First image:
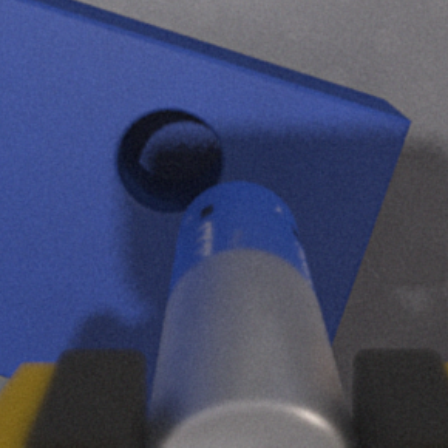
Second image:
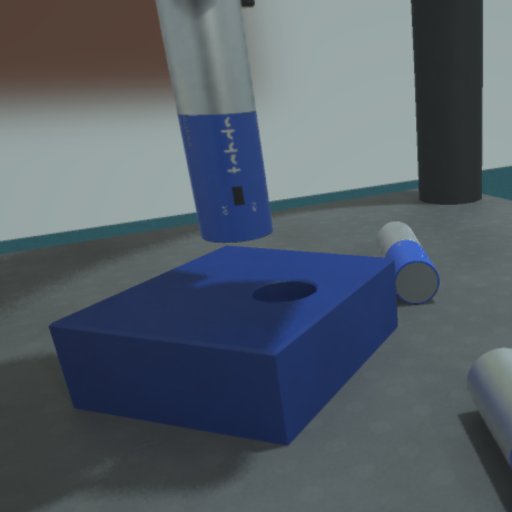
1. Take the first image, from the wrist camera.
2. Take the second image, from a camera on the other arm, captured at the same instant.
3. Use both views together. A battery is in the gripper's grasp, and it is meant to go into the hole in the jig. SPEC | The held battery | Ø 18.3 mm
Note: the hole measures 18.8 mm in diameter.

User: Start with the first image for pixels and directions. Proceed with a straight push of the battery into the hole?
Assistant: Not yet. Shift the battery 11.8 mm to the left and 7.2 mm toward the top of the picture. Then slide it straight in.
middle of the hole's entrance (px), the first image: (169, 162)
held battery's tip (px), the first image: (238, 238)
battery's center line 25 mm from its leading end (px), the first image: (241, 304)
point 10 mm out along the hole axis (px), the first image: (165, 176)
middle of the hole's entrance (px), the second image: (284, 290)
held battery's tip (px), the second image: (238, 234)
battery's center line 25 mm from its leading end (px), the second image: (221, 136)
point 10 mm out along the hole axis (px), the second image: (280, 257)
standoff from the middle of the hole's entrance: 20.2 mm
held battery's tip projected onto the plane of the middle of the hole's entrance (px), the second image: (249, 305)
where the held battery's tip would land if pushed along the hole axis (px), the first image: (236, 202)
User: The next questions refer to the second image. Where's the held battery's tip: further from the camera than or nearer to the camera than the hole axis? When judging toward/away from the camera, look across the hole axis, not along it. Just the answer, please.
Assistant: nearer
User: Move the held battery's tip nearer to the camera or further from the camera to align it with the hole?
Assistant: further
